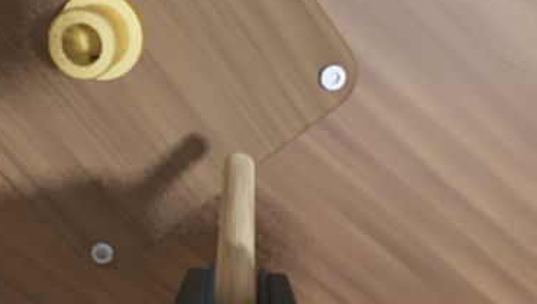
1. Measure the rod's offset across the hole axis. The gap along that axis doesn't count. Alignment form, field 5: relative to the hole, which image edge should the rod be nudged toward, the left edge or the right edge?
Left edge

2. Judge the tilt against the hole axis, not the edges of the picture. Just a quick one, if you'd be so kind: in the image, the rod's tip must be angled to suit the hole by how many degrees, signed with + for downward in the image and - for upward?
+13.7°

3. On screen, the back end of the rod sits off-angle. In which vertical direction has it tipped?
Down

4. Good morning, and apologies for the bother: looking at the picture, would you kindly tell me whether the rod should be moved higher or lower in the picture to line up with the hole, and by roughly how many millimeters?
Higher, by 18.8 mm
